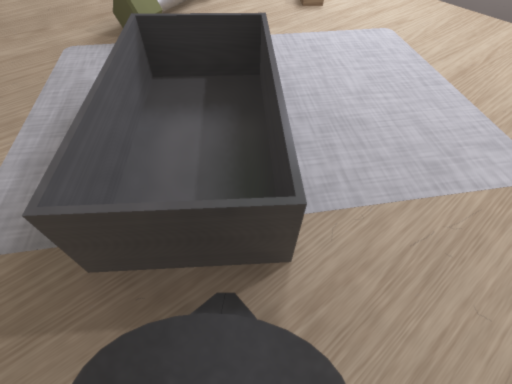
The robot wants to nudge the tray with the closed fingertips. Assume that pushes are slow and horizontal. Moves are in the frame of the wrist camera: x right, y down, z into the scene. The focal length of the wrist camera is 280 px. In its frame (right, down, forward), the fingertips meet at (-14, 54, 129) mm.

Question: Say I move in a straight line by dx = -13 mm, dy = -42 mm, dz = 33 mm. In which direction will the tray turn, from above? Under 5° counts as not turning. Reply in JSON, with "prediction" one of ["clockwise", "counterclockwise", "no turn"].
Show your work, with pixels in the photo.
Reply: The push goes from (226, 308) to (210, 211).
In the photo, it goes mostly up.
The center of mass is at (197, 124). Projected to the push's height, it's at (199, 130).
The push's line passes through the center of mass.
Pushing up, through the center of mass, slides it with almost no turn.
Answer: {"prediction": "no turn"}
